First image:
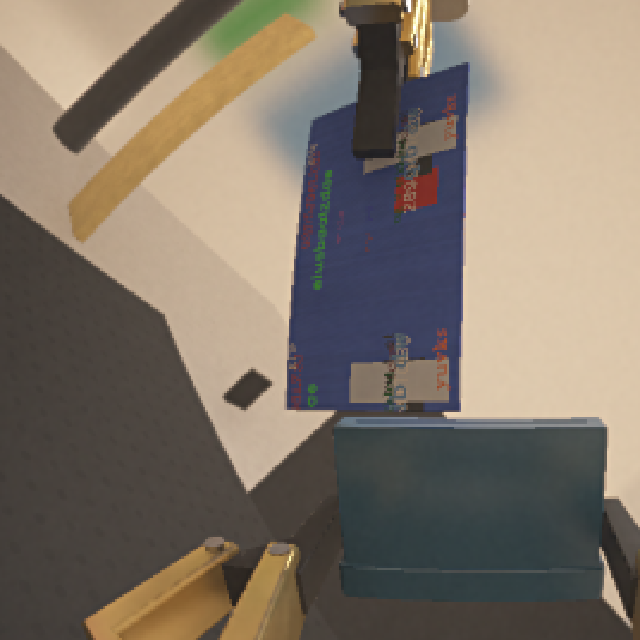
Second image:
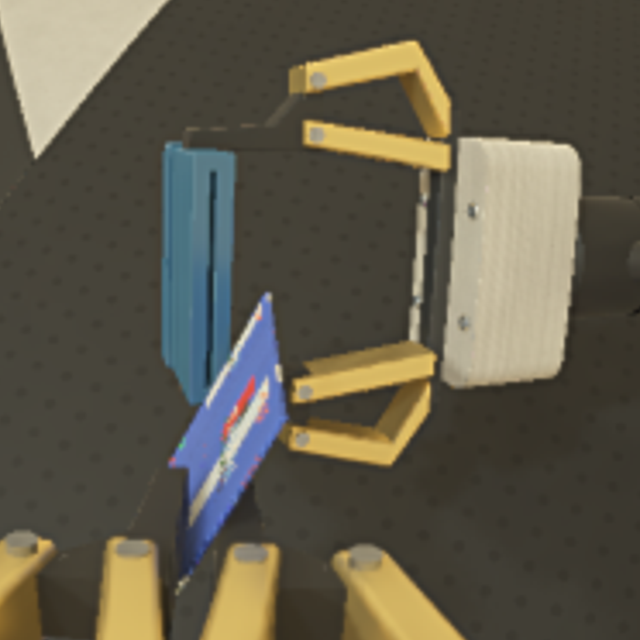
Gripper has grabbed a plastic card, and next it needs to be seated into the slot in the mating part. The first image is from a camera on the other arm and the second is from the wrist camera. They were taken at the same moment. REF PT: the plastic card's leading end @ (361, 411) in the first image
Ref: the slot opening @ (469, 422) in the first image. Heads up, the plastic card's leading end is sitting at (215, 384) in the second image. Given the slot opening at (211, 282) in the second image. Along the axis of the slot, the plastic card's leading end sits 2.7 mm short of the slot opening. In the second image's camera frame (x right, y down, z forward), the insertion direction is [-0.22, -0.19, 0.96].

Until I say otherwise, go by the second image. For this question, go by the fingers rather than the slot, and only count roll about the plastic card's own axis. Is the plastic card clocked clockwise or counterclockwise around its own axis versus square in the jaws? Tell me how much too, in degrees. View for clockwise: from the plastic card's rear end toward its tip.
27° clockwise
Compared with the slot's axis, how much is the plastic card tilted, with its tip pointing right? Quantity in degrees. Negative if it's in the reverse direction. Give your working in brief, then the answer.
Tip at (215, 384)
50 mm back along its center line: (205, 467)
If it were straight, that would be at (265, 468)
The difference has a component of 58.6 px left
At about 5.15 px/mm, that's 58.6 / 5.15 = 11.4 mm
Its rear end leans asin(11.4 / 50) = 13° that way, so its tip points right
=> 13
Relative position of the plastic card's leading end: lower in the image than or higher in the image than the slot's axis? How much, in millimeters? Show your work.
Tip at (215, 384), slot at (211, 282)
Gap along the axis ≈ 2.7 mm
Pushed straight in, it lands at (213, 381)
Its miss has a component of 98.5 px down in the image
Scale that way ≈ 3.86 px/mm
Offset = 98.5 / 3.86 = 25.5 mm
=> 25.5 mm lower
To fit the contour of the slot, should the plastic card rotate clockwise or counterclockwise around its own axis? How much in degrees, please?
27° counterclockwise
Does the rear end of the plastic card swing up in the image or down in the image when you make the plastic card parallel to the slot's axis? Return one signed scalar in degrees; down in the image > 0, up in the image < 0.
1
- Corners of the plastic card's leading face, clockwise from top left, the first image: (288, 410), (453, 411), (455, 412), (291, 410)
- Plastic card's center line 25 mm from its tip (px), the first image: (365, 306)
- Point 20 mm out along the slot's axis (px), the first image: (469, 336)
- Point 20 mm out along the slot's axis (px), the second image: (228, 300)
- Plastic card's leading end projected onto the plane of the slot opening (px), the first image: (362, 422)
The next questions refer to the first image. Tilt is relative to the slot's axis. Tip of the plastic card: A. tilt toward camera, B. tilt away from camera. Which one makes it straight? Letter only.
B
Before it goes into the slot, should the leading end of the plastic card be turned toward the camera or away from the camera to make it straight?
away
